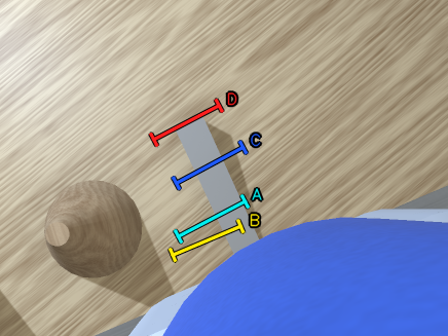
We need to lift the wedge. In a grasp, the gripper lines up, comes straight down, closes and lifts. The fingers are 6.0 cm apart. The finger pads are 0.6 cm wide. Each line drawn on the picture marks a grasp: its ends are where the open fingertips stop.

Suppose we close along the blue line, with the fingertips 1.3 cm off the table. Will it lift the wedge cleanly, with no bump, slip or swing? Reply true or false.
true
